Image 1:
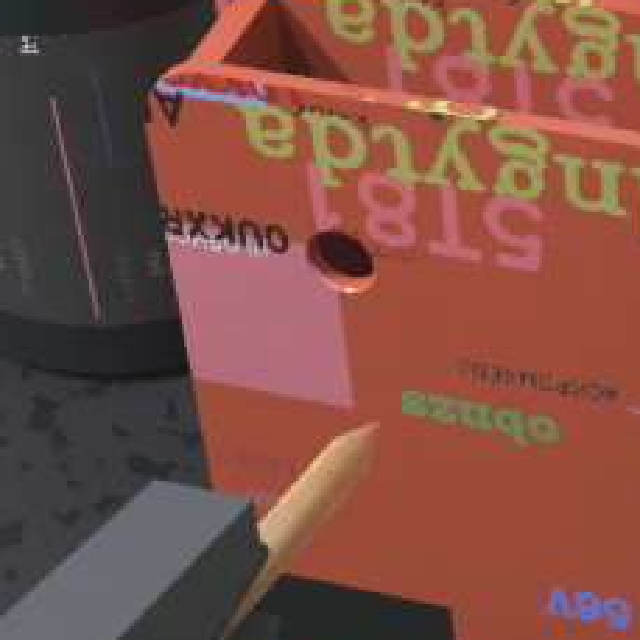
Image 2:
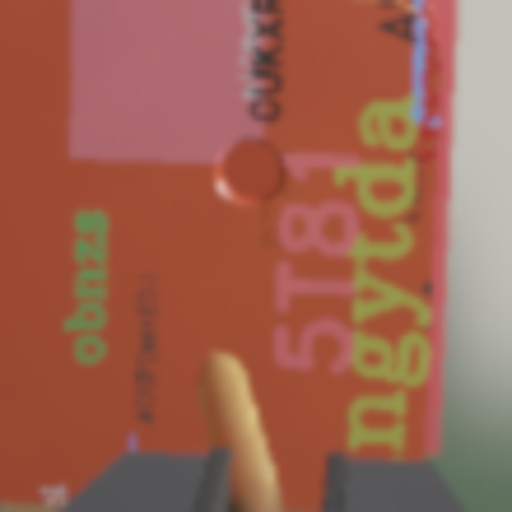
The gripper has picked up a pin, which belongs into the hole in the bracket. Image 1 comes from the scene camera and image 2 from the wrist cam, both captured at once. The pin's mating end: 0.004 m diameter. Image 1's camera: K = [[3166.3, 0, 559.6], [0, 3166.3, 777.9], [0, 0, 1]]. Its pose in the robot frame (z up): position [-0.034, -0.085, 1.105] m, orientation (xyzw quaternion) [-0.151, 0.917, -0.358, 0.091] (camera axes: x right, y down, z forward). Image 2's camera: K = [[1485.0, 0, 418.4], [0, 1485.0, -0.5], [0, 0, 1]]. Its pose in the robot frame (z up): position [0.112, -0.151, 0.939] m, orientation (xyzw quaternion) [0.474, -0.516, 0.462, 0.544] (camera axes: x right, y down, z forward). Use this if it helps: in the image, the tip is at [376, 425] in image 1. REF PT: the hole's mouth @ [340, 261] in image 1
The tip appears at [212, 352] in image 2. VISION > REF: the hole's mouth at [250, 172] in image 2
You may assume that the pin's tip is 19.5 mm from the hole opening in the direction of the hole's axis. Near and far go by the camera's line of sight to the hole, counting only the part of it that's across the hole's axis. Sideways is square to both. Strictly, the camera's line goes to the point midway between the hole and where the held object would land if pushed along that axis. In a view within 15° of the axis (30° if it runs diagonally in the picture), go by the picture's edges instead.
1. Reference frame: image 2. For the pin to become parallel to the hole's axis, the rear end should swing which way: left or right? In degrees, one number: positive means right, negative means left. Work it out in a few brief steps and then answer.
Tip at [212, 352]
20 mm back along its center line: [237, 449]
If it were straight, that would be at [179, 449]
The difference has a component of 54.7 px right
At about 13.43 px/mm, that's 54.7 / 13.43 = 4.1 mm
Its rear end leans asin(4.1 / 20) = 12° that way, so its tip points left
Answer: -12

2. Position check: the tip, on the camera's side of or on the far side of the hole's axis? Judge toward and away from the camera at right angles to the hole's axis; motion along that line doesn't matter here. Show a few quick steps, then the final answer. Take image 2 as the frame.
Image 2: tip at [212, 352], hole at [250, 172]
Image 1: tip at [376, 425], hole at [340, 261]
Let g be the gap along the axis, d the offset away from image 2's camera, and s the offset to the right in image 2
s ≈ 2.6 mm
In image 2 it looks 15.8 mm out along the axis: 0.25 g + 0.97 d - 0.03 s = 15.8
In image 1 it looks 10.2 mm out along the axis: 0.71 g - 0.16 d - 0.69 s = 10.2
Solving: g = 19.5 mm, d = 11.4 mm
Answer: Far side
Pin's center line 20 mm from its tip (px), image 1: [283, 533]
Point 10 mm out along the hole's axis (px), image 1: [298, 327]
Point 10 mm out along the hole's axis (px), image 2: [239, 197]
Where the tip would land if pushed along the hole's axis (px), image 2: [236, 283]
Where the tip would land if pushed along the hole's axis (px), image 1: [457, 291]
